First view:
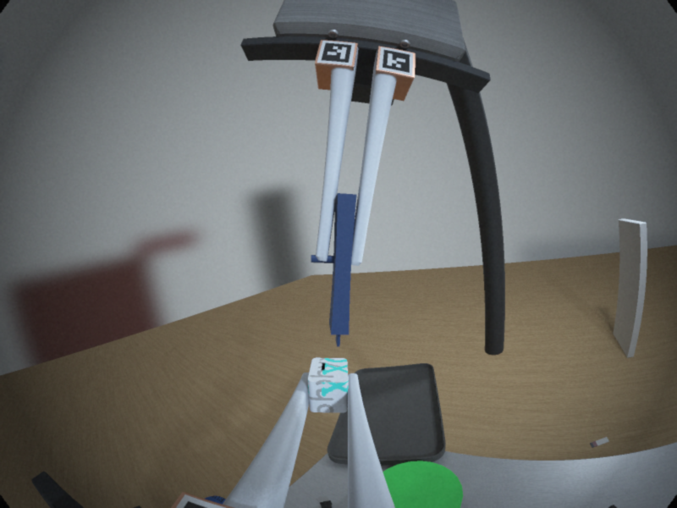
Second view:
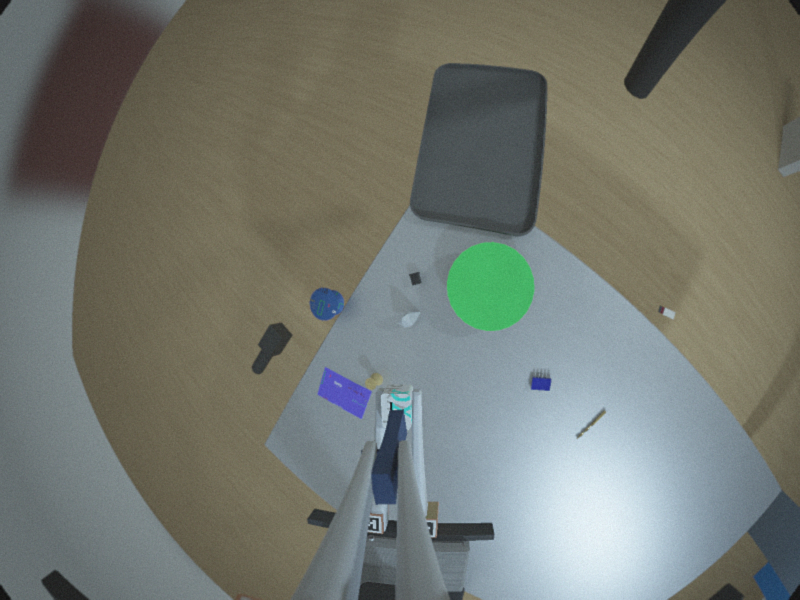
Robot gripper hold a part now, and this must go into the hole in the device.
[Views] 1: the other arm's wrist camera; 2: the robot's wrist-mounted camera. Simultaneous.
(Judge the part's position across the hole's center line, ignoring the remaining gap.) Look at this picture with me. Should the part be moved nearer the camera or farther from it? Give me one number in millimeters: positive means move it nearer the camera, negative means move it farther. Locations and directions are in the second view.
-2.5 mm

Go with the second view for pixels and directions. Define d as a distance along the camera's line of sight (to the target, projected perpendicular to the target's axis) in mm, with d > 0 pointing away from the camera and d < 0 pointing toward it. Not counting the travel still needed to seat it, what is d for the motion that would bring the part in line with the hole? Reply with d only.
2.5

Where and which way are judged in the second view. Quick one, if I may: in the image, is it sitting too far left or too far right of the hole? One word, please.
right

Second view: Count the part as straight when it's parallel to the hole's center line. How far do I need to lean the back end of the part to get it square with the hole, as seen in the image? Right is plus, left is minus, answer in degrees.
-3°
